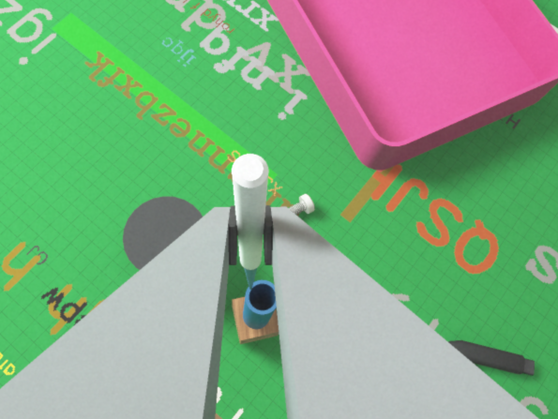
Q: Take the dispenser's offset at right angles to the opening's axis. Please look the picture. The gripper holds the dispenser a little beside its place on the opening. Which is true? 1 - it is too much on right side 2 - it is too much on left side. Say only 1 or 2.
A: 2
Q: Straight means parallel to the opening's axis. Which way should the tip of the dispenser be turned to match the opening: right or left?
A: Left
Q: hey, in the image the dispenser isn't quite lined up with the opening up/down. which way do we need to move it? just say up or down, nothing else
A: down
